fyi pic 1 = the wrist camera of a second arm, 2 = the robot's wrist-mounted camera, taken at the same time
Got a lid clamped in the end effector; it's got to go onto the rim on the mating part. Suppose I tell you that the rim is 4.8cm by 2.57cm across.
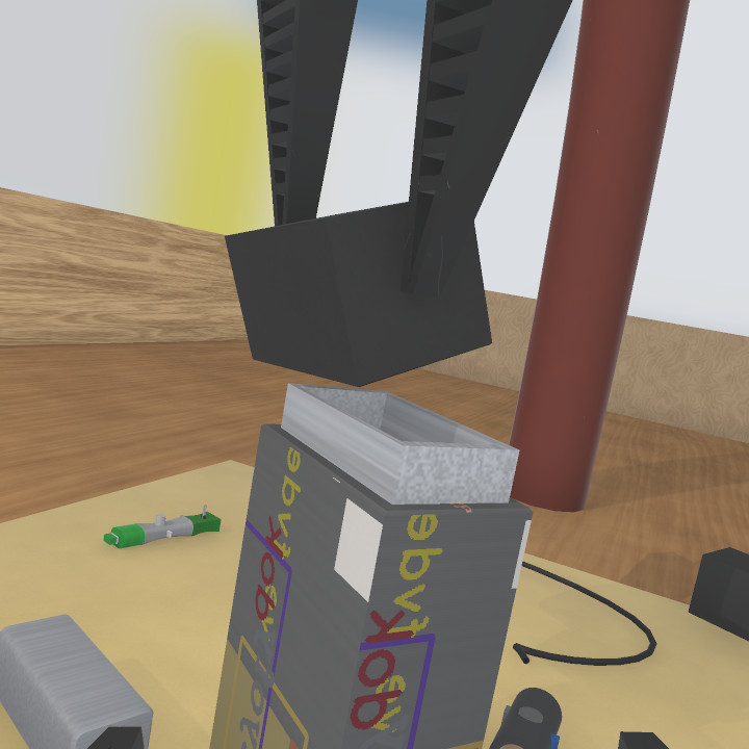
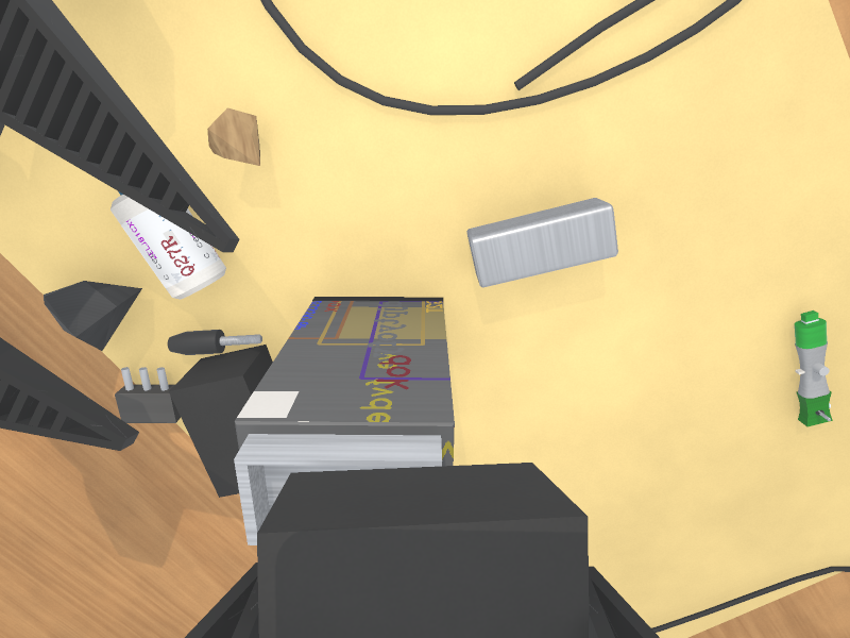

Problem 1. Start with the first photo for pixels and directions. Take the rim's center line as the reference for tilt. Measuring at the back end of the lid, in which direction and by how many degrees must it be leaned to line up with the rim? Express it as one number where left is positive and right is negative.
-20°
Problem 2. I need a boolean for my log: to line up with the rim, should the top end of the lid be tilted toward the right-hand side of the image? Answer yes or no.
yes
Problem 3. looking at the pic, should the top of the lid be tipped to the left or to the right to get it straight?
right
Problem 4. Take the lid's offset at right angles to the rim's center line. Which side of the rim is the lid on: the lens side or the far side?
the far side
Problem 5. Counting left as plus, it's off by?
9.0 mm
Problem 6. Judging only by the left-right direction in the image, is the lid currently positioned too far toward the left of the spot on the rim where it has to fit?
Yes
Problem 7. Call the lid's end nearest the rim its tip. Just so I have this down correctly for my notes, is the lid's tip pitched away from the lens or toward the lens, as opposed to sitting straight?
Away
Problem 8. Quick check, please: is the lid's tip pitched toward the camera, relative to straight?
No
